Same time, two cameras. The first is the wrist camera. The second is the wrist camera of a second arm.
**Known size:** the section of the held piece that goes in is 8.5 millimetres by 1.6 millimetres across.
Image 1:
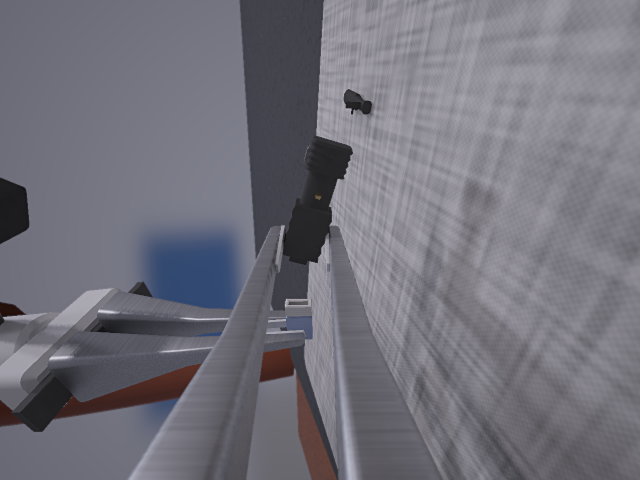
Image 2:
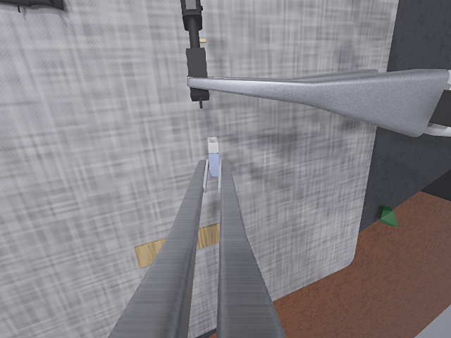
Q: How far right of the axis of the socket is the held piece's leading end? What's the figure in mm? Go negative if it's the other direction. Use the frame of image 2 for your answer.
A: -5.8

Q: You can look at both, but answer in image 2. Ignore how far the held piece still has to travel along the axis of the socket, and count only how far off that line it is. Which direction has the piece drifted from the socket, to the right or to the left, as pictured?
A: It has drifted to the left.

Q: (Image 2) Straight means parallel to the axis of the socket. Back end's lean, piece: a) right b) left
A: b

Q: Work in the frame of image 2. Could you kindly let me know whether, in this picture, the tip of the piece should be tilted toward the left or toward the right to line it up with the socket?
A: The tip should be tilted toward the left.

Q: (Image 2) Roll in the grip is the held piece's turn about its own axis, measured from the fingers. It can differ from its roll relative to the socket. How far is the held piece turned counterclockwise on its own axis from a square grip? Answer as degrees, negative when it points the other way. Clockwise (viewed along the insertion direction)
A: 0

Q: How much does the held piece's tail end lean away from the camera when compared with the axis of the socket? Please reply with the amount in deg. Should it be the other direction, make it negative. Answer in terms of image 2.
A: 17

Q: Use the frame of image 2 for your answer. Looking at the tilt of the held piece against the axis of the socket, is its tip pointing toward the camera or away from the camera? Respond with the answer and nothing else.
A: toward
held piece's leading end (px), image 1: (297, 262)
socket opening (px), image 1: (298, 302)
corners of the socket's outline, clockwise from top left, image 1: (288, 300), (308, 300), (308, 304), (288, 304)
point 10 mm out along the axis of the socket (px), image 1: (297, 286)
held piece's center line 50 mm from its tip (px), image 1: (327, 161)
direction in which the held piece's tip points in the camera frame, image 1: [-0.28, 0.86, 0.44]
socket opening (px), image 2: (212, 139)
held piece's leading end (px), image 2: (201, 107)
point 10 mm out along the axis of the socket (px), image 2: (211, 124)
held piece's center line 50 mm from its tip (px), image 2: (192, 15)
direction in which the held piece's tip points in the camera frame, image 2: [0.09, 0.99, 0.14]
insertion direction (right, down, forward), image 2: [0.02, 0.91, 0.42]
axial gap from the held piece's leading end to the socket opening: 20.0 mm
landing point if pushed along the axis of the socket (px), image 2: (203, 140)
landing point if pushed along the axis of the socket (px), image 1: (299, 294)

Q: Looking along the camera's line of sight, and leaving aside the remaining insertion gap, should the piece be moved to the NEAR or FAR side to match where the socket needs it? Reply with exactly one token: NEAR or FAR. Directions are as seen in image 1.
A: NEAR
